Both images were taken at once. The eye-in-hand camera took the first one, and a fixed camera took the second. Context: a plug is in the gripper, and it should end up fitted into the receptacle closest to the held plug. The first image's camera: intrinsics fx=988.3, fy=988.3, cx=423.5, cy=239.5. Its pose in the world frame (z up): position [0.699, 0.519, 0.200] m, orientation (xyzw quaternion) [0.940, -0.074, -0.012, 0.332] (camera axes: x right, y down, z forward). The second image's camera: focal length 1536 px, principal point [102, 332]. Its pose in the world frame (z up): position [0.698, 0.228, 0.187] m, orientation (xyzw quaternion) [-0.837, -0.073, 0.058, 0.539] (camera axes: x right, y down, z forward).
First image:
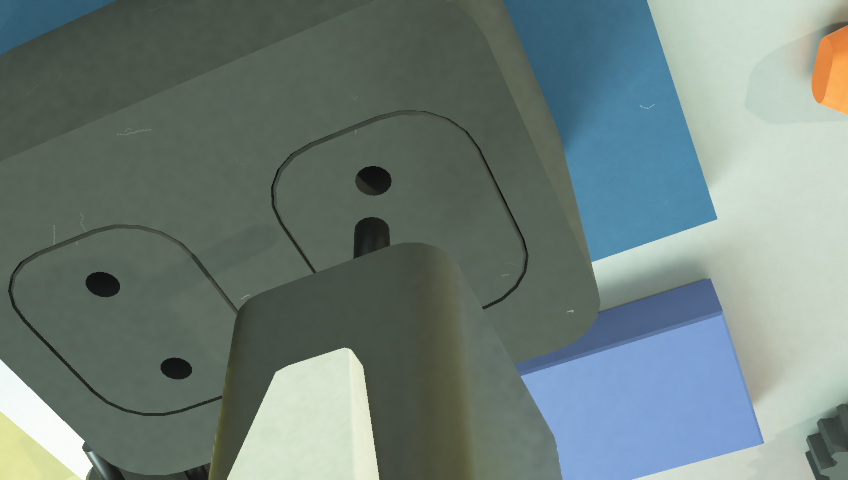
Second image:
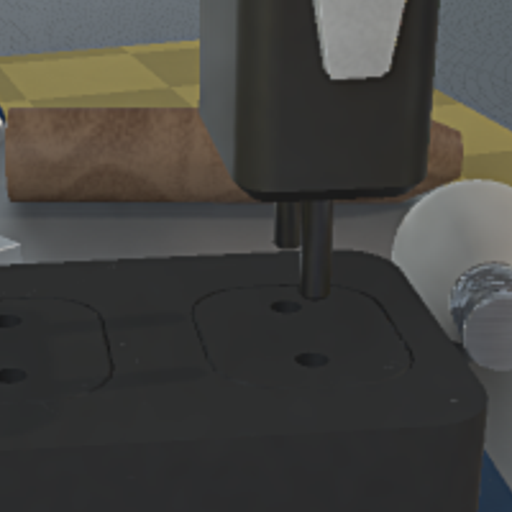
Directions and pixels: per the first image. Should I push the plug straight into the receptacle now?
Yes. It's lined up and straight, so guide it straight in.
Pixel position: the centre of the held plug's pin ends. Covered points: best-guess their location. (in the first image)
[403, 280]
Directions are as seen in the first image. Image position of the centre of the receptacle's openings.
[403, 231]
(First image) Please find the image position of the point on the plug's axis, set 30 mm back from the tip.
[407, 466]
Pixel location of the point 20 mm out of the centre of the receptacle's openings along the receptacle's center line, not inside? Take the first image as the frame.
[405, 333]
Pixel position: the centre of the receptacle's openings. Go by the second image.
[298, 332]
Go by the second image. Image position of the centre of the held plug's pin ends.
[300, 269]
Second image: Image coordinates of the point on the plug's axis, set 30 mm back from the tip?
[308, 65]
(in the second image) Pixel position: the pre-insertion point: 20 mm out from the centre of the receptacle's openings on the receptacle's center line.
[303, 203]
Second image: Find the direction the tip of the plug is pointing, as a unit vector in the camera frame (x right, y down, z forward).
[0.02, 0.91, 0.42]
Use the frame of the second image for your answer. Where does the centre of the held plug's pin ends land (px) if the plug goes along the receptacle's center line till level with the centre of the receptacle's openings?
[297, 332]
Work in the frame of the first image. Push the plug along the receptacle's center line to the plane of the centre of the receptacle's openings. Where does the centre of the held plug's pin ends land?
[403, 232]
